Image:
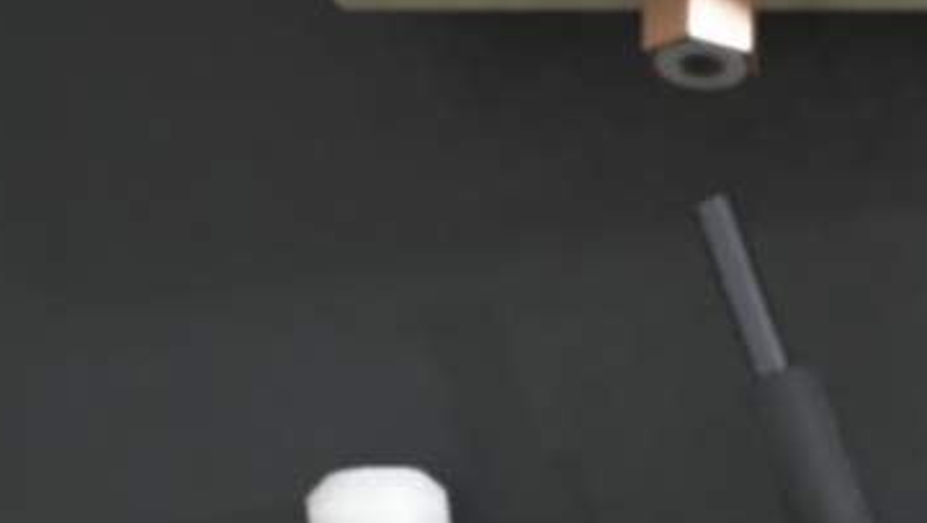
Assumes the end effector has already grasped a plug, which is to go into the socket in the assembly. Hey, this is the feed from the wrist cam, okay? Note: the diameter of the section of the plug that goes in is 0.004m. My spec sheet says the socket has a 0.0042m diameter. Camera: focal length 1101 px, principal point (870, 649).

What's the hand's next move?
Tilt the plug's rear end 20° to the left and 4° away from the viewer, pivoting on its tip. Shift the plug 0.0009 m to the left and 0.0061 m toward the viewer. Then guide it straight in.
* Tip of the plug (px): (711, 200)
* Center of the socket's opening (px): (701, 65)
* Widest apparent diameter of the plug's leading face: 30 px
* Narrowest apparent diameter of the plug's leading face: 13 px
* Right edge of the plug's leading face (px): (725, 196)
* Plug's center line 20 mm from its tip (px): (784, 403)
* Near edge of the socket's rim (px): (701, 53)
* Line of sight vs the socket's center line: 64°
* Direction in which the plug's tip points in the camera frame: [-0.34, -0.94, 0.00]
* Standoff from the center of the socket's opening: 0.0093 m
